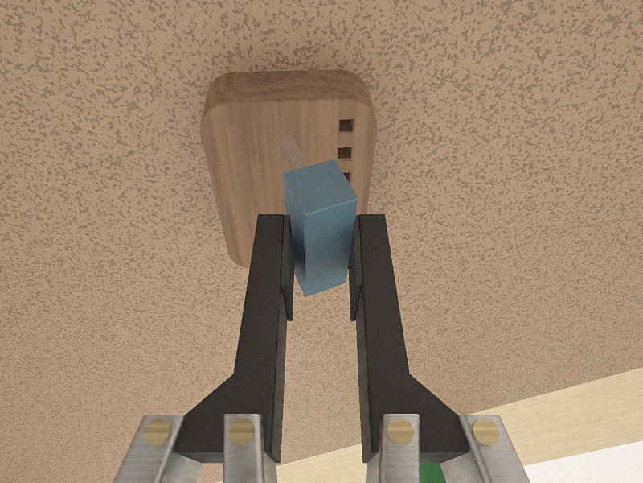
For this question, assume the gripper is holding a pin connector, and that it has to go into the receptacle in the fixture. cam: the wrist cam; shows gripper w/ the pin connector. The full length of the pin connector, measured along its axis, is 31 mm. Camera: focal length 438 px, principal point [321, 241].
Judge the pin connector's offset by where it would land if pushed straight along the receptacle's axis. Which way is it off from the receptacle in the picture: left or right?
Left
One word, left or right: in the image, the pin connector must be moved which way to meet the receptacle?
right
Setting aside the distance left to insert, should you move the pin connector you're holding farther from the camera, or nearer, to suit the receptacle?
Farther
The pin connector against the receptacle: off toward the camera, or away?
toward the camera
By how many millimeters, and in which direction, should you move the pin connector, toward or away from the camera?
21 mm away from the camera
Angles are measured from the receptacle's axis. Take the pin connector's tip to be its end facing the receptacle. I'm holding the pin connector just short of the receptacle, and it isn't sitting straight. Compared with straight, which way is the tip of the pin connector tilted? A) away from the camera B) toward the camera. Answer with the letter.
B
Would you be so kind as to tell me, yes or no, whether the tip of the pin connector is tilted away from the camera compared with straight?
No
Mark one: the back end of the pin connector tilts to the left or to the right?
right
